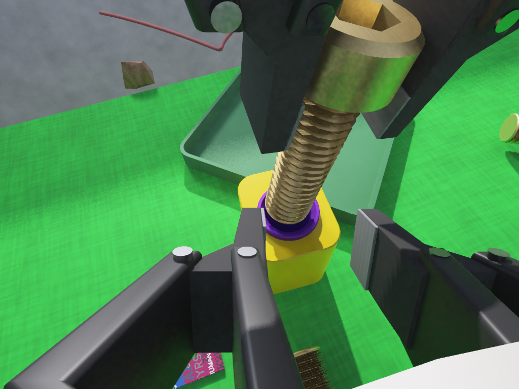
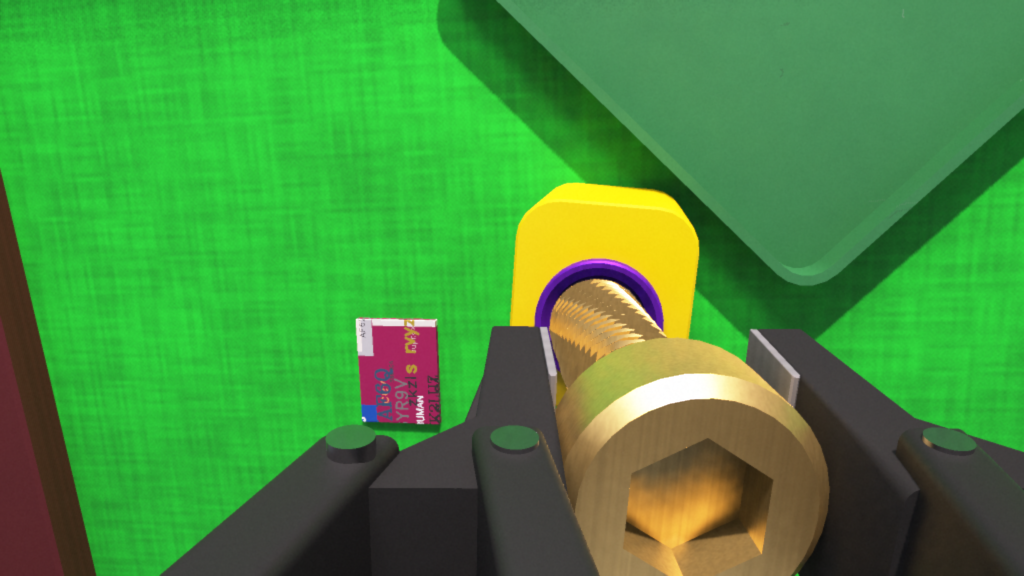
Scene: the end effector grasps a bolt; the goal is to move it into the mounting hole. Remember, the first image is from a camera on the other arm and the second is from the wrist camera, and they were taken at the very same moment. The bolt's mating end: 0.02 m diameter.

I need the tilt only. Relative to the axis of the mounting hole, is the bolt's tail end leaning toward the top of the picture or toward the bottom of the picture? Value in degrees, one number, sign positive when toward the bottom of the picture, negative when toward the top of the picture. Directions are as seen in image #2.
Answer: 1
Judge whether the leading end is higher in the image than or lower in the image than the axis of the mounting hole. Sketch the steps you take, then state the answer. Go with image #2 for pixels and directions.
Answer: Leading end at (594, 323), mounting hole at (598, 324)
Gap along the axis ≈ 1.8 mm
Pushed straight in, it lands at (595, 320)
Its miss has a component of 3.6 px toward the top of the picture
Scale that way ≈ 4.54 px/mm
Offset = 3.6 / 4.54 = 0.8 mm
Answer: higher
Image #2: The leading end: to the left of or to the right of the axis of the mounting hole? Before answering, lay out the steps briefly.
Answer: Leading end at (594, 323), mounting hole at (598, 324)
Gap along the axis ≈ 1.8 mm
Pushed straight in, it lands at (595, 320)
Its miss has a component of 2.9 px left
Scale that way ≈ 4.71 px/mm
Offset = 2.9 / 4.71 = 0.6 mm
Answer: left
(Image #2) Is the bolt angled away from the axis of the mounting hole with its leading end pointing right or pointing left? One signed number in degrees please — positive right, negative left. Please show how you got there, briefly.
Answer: Leading end at (594, 323)
50 mm back along its center line: (643, 414)
If it were straight, that would be at (580, 408)
The difference has a component of 63.3 px right
At about 6.89 px/mm, that's 63.3 / 6.89 = 9.2 mm
Its tail end leans asin(9.2 / 50) = 11° that way, so its leading end points left
Answer: -11
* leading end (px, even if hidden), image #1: (286, 205)
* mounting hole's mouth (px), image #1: (288, 209)
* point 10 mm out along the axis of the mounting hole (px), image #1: (289, 196)
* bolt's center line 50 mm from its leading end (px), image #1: (322, 113)
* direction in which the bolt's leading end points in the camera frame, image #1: [-0.14, 0.58, 0.80]
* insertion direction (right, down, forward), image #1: [0.04, 0.55, 0.83]
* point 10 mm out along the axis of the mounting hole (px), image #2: (596, 337)
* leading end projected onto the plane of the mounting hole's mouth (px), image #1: (286, 208)
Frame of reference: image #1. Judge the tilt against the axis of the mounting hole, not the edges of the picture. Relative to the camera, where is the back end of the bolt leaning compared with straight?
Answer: Away from the camera
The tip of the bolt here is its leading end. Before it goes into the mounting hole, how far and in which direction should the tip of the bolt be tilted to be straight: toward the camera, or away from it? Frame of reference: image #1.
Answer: 4° away from the camera
